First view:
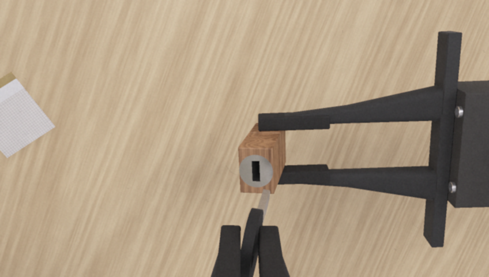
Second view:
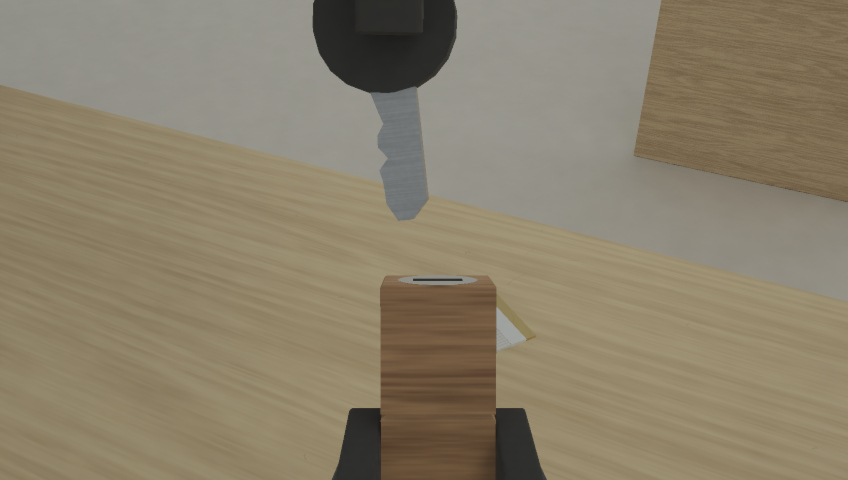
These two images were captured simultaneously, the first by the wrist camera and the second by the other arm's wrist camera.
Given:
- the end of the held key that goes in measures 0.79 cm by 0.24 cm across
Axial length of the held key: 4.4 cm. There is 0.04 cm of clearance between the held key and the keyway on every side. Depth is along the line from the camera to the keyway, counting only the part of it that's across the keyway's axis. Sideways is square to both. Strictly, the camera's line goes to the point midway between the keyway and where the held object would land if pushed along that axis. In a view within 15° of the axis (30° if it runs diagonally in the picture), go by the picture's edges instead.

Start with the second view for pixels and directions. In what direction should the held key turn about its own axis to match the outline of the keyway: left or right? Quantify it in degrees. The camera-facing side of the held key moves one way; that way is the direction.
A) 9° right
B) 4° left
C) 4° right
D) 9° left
A
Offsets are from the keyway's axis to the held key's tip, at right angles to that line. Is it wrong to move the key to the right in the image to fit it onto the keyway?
No
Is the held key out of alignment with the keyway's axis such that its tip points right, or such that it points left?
right
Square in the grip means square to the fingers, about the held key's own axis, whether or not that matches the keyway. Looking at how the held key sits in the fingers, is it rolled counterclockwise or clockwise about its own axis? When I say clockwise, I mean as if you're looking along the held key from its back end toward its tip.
clockwise
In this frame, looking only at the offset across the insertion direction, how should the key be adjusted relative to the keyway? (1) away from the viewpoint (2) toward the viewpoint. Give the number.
1
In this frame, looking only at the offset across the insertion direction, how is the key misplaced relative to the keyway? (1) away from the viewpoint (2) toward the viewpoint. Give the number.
2
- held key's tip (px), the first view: (266, 194)
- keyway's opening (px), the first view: (255, 171)
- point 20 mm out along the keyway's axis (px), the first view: (245, 190)
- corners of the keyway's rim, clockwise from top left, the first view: (251, 160), (259, 161), (260, 181), (252, 181)
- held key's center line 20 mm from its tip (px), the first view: (257, 224)
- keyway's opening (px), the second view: (437, 280)
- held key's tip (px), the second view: (406, 219)
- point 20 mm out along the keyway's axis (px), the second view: (437, 165)
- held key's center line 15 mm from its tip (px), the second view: (396, 129)
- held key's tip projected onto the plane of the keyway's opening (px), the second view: (406, 284)
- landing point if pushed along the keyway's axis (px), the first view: (271, 184)
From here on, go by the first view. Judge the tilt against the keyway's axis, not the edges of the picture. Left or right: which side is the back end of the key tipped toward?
Right
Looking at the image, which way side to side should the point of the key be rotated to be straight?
Right
